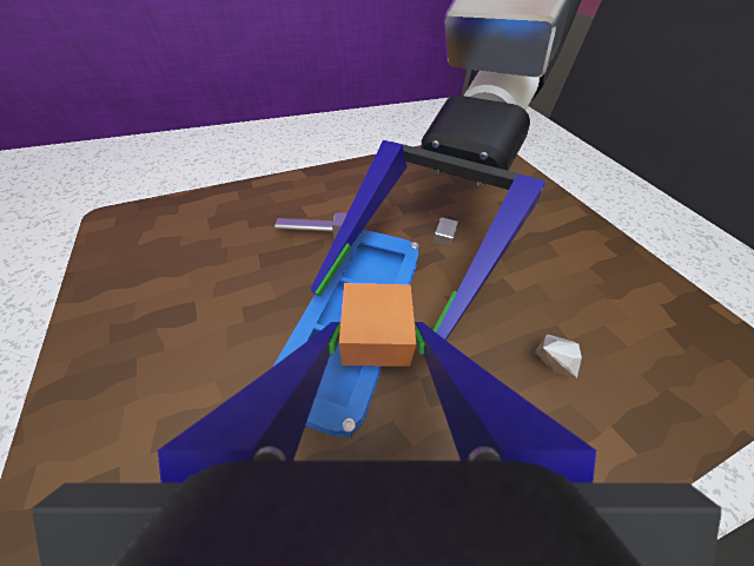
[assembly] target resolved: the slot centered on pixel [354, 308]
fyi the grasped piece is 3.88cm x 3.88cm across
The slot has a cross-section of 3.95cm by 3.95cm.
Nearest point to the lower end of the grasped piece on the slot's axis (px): (354, 300)
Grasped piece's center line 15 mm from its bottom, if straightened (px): (376, 323)
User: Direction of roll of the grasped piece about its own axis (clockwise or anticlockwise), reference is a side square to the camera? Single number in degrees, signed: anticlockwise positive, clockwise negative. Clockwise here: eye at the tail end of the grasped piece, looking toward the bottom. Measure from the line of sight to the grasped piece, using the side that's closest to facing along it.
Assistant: +4
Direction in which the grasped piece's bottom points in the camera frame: [-0.04, 0.64, 0.77]
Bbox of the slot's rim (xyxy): [316, 279, 390, 341]
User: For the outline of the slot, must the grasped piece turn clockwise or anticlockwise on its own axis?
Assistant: Clockwise
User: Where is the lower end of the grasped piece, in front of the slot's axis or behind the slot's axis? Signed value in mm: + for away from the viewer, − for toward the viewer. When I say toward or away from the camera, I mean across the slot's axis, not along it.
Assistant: -27
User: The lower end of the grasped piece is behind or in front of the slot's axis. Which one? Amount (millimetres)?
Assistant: 27 mm in front
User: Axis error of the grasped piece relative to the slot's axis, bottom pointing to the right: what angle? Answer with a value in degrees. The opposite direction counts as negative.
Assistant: -1
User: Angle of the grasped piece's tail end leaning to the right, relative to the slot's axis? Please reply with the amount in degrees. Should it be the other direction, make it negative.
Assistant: +1
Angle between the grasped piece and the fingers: 47°
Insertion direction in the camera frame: [-0.02, 0.62, 0.78]
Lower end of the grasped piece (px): (375, 335)
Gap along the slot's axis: 10 mm
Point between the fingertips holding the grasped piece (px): (376, 325)
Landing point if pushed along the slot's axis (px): (375, 343)
